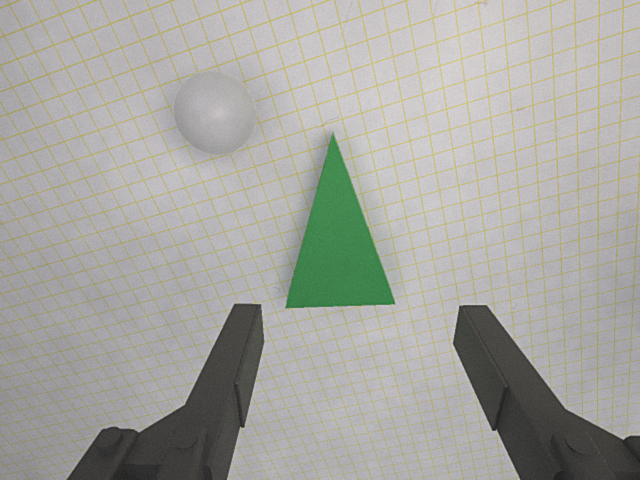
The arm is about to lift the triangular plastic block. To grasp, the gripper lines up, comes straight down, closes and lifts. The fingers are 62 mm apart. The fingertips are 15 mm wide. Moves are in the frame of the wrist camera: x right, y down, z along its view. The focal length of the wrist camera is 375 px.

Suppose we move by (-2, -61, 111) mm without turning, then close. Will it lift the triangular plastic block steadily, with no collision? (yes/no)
yes

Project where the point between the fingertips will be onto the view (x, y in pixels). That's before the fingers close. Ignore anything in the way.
(337, 184)
